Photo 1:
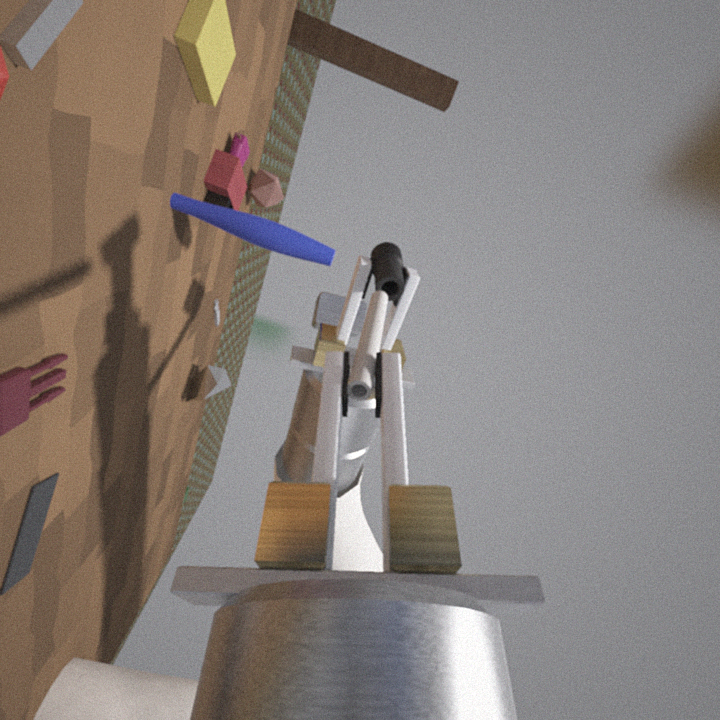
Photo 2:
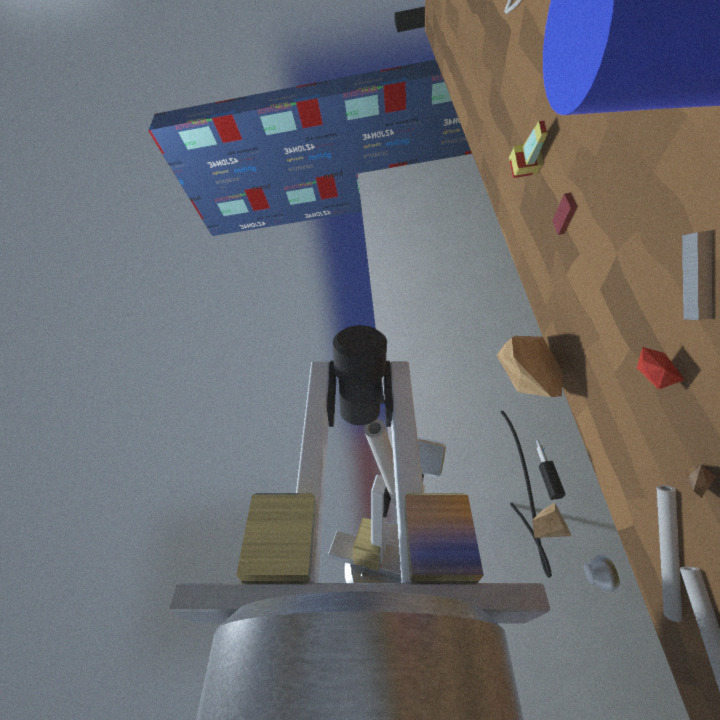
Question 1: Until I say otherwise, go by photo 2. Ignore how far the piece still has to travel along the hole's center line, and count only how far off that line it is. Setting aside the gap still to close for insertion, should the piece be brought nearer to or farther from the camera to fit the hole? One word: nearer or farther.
farther
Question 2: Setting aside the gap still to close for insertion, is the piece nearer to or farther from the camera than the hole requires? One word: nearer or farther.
nearer
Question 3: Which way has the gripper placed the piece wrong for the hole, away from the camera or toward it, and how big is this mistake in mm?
Toward the camera, 1.5 mm.
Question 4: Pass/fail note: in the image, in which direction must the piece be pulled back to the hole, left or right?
Left
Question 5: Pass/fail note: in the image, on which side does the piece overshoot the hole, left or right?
Right
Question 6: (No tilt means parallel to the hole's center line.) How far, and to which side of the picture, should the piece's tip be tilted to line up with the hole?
12° to the right
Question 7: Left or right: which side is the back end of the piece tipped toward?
Right
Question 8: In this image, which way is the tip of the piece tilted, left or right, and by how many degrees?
Left, 12 degrees
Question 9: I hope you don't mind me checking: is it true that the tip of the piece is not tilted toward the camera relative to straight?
No
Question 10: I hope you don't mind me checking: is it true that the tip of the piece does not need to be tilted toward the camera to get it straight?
Yes
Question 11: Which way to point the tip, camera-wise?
Away from the camera.
